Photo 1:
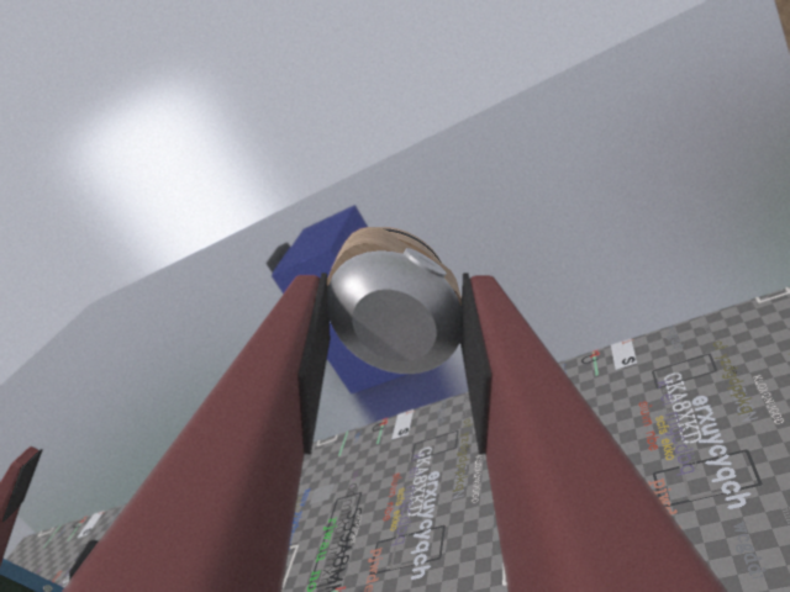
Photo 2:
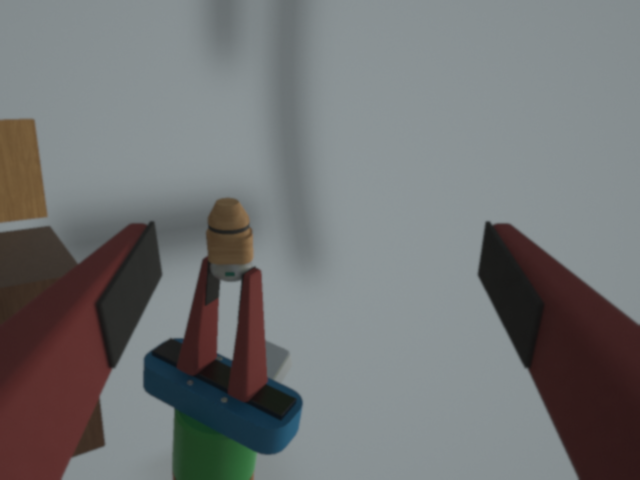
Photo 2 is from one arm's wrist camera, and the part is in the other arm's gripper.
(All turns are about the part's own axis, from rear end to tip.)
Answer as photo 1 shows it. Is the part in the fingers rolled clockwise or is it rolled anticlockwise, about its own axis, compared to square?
Clockwise
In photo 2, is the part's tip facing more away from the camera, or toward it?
Toward
